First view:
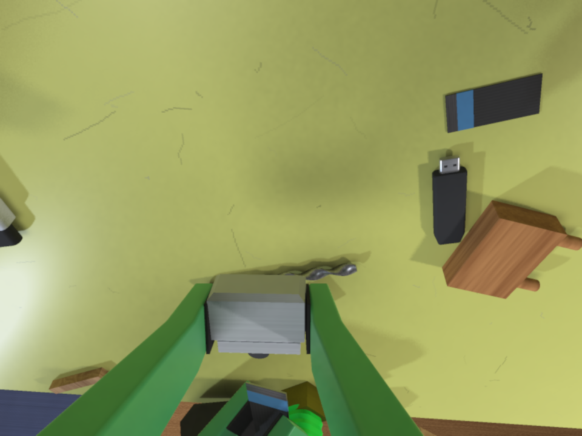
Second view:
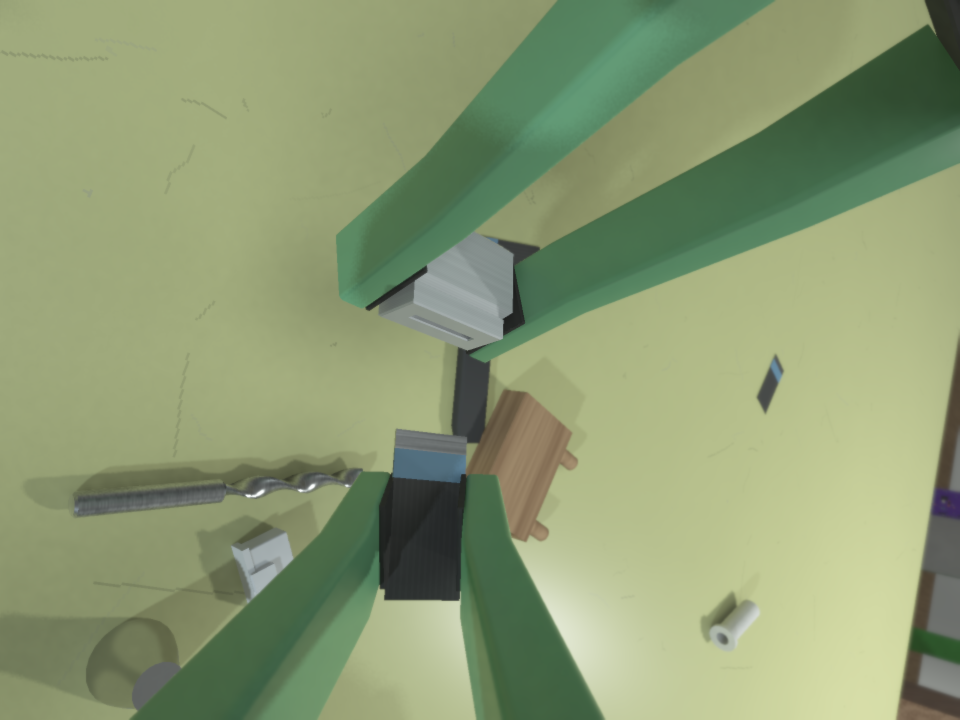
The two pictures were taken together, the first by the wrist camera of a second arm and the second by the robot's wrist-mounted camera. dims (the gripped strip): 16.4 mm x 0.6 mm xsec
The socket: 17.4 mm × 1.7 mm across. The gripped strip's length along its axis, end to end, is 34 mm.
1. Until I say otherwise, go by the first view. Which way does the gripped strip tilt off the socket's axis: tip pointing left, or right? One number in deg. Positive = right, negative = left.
-4

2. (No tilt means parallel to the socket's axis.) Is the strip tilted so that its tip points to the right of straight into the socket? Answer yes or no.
no

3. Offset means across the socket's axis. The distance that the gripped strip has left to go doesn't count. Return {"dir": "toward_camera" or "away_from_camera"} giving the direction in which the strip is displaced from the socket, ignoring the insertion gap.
{"dir": "away_from_camera"}

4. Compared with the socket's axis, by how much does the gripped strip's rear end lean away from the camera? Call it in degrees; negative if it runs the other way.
4

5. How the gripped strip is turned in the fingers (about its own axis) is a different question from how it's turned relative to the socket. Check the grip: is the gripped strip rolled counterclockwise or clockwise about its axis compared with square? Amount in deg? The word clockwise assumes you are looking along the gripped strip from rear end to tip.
28° clockwise

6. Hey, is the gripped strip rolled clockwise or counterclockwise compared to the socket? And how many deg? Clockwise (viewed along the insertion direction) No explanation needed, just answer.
18° counterclockwise
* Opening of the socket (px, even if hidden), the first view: (261, 342)
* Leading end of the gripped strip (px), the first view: (265, 387)
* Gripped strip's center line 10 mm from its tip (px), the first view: (268, 405)
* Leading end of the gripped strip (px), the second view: (432, 433)
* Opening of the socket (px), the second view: (442, 328)
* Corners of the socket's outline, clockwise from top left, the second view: (410, 317), (415, 315), (472, 338), (467, 340)
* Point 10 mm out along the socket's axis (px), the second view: (440, 371)
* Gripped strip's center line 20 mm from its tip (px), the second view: (426, 529)
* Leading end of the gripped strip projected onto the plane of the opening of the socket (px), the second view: (437, 331)
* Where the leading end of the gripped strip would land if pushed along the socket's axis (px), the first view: (263, 338)

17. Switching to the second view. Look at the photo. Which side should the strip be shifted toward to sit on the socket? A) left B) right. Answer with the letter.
B

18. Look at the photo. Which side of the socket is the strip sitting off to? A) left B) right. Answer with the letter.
A
